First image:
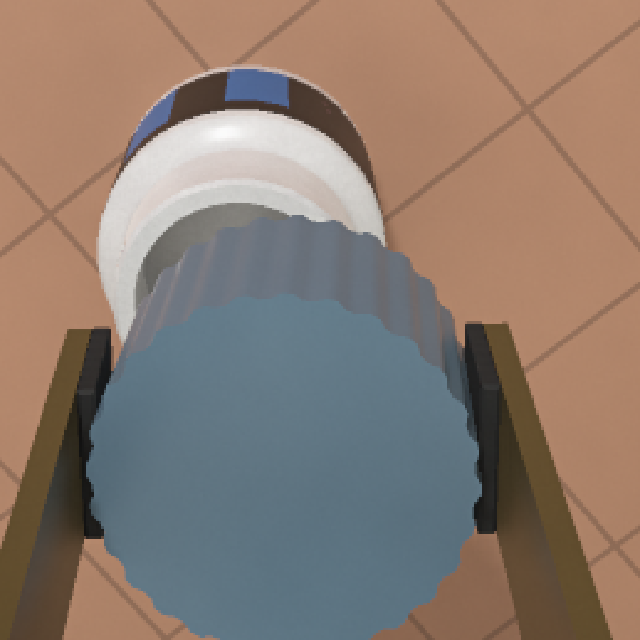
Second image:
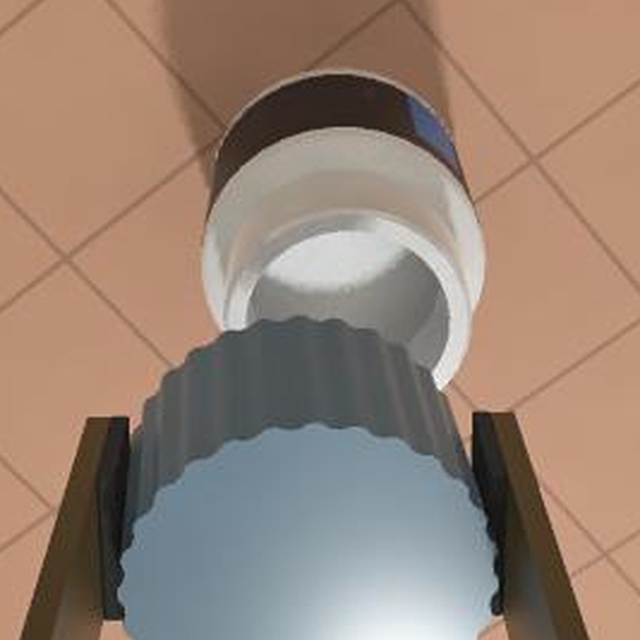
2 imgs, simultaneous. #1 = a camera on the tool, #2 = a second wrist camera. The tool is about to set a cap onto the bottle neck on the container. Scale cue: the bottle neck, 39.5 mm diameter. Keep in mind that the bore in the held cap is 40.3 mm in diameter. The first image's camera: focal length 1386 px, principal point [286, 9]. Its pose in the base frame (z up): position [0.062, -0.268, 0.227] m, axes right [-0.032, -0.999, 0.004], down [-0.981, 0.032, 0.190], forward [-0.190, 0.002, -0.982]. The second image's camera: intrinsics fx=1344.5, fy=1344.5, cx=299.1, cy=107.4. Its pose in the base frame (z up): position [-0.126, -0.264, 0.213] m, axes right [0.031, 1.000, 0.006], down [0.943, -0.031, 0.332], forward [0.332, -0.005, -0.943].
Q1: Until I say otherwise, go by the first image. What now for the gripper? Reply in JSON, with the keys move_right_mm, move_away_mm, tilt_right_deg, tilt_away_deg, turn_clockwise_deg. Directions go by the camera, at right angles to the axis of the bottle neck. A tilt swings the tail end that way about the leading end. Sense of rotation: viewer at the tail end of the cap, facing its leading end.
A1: {"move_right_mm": -8.3, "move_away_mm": 3.5, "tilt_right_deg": 4, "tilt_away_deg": 0, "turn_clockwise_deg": 0}
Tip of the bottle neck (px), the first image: [238, 301]
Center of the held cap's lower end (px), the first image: [294, 377]
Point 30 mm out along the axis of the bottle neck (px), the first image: [231, 390]
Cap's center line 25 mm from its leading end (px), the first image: [282, 476]
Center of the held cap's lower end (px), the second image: [295, 463]
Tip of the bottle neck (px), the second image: [347, 324]
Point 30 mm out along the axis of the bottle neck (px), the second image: [356, 430]
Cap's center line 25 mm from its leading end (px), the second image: [309, 585]
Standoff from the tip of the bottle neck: 33 mm
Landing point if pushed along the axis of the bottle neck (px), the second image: [295, 342]
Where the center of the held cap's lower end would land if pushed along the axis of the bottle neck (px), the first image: [292, 282]
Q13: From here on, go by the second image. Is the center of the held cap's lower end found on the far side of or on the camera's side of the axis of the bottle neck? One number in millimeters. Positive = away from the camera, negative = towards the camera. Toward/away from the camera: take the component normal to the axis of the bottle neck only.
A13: 3
